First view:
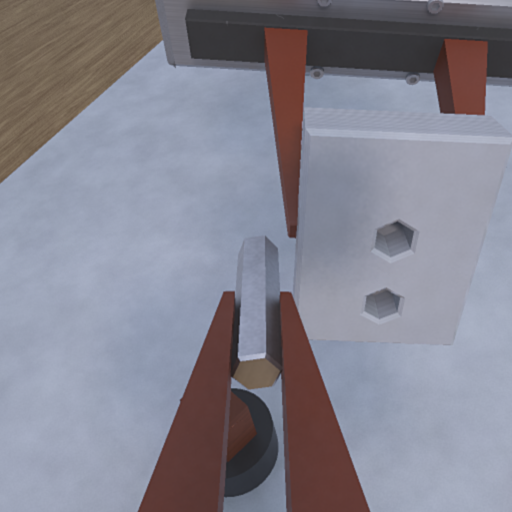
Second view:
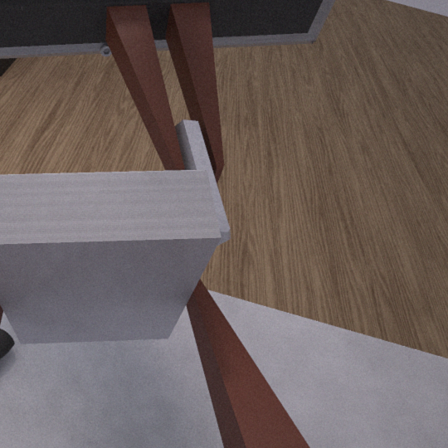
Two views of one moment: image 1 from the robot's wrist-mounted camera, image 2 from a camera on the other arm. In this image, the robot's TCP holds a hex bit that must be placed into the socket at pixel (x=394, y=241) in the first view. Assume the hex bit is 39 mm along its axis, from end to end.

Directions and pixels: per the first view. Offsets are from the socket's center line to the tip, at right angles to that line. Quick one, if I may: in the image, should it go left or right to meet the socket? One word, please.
right
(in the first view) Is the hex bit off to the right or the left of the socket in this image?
The left
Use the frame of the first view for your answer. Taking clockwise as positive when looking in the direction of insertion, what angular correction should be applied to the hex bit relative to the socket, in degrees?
-19°
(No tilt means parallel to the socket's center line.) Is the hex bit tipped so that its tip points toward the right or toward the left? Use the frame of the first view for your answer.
Its tip points toward the left.
